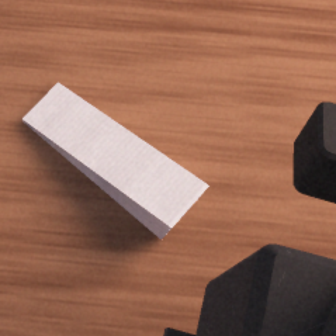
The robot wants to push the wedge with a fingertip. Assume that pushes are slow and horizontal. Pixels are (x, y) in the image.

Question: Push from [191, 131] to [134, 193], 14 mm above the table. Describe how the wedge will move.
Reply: It slides, and turns clockwise by about 35° (seen from above).
